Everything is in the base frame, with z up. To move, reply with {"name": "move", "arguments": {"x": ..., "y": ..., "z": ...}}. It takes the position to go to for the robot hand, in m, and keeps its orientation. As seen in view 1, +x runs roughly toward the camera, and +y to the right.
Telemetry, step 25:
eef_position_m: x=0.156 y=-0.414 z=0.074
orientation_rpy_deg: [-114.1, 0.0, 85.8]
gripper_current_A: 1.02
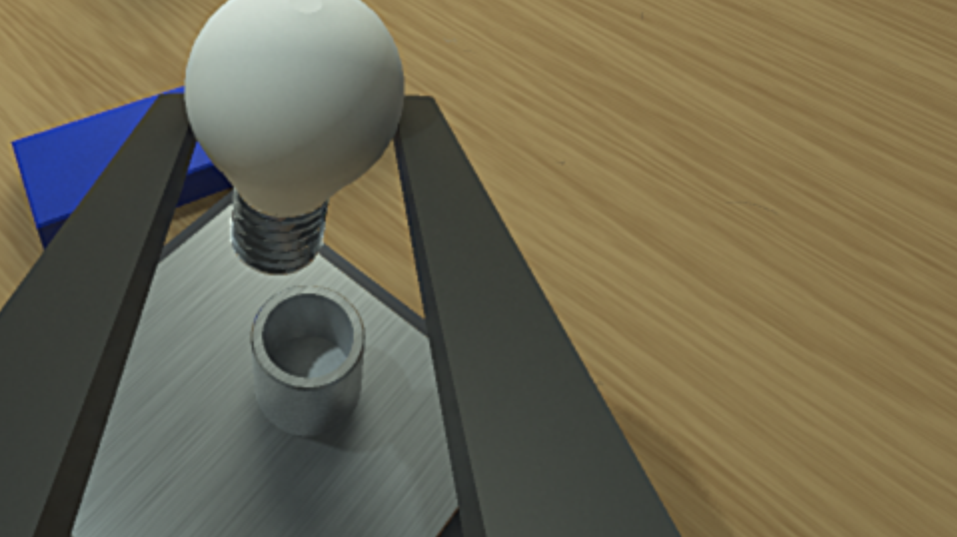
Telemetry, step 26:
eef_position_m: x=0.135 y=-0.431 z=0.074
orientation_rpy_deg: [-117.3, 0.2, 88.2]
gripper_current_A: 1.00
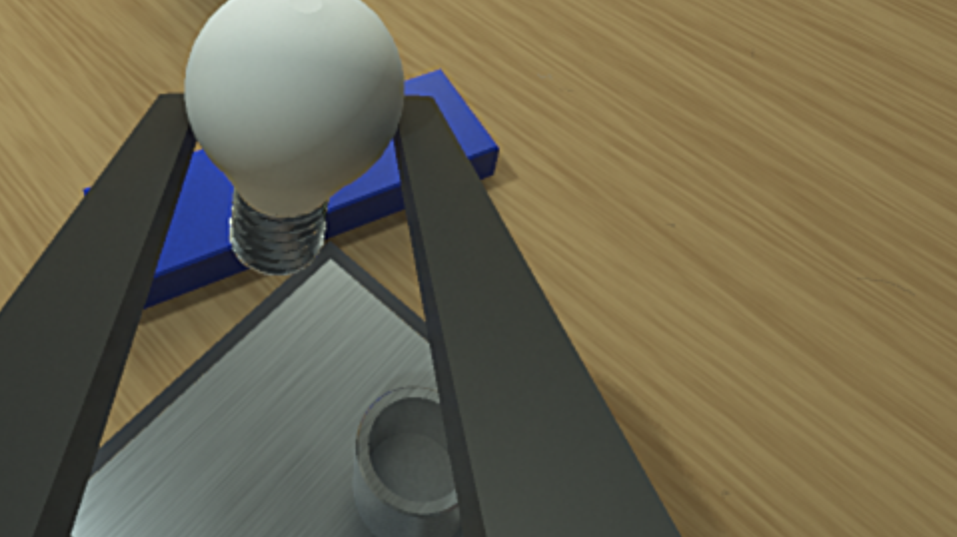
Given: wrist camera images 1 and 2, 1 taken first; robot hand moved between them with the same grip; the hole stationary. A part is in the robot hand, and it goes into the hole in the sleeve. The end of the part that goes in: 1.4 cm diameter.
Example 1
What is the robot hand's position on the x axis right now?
0.135 m
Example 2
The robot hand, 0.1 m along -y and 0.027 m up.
{"name": "move", "arguments": {"x": 0.135, "y": -0.531, "z": 0.101}}
